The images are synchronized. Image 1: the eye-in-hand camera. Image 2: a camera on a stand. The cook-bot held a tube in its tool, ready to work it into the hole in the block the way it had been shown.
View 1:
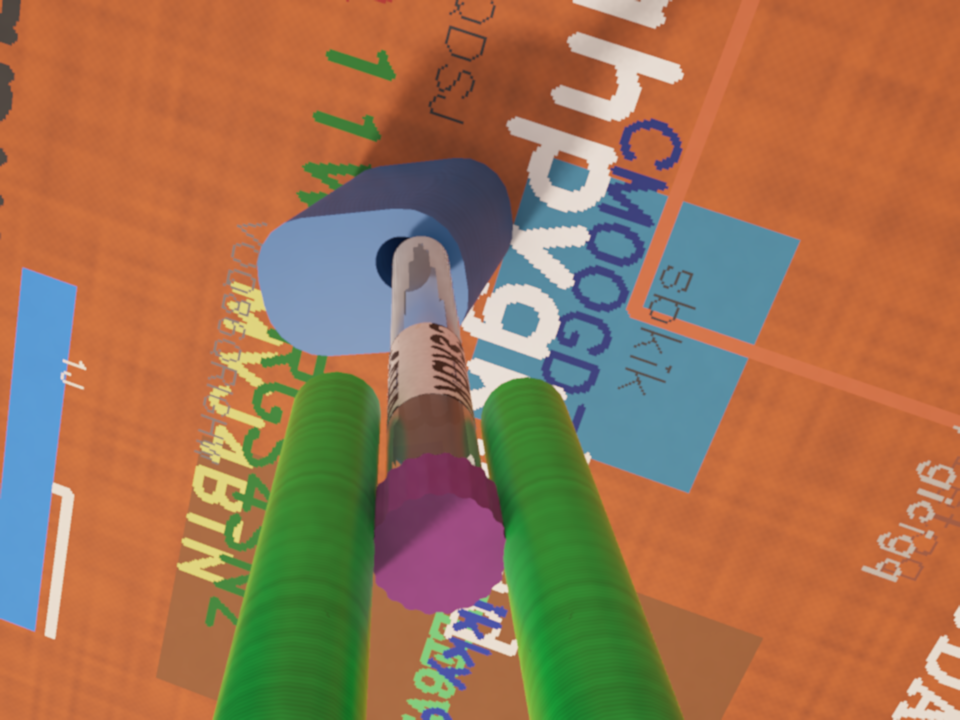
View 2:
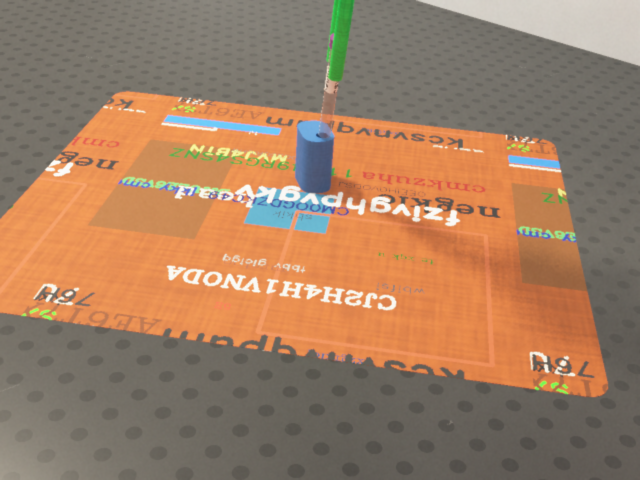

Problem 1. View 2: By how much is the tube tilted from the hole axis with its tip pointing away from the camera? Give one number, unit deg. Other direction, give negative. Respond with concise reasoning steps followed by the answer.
If it were straight, the tube would be seen about 64° from end-on
It's seen about 49° from end-on
Its back end leans 64 - 49 = 15° closer to the camera, so its tip points farther from the camera
=> 15

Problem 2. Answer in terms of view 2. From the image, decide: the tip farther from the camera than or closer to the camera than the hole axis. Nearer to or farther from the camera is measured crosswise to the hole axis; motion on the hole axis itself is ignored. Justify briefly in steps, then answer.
View 2: tip at (324, 134), hole at (322, 135)
View 1: tip at (420, 262), hole at (403, 264)
Let g be the gap along the axis, d the offset away from view 2's camera, and s the offset to the right in view 2
s ≈ 2.0 mm
In view 2 it looks 0.5 mm out along the axis: 0.9 g + 0.44 d = 0.5
In view 1 it looks 2.0 mm across the axis (right is positive): -0.84 d - 0.54 s = 2.0
Solving: g = 2.3 mm, d = -3.7 mm
=> closer
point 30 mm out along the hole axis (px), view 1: (352, 318)
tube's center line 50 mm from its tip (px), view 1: (427, 362)
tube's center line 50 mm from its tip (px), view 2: (331, 87)
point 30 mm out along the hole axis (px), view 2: (324, 102)
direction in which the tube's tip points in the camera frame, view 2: [-0.10, 0.65, 0.75]
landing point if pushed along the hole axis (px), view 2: (324, 137)
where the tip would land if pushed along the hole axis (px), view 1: (424, 258)
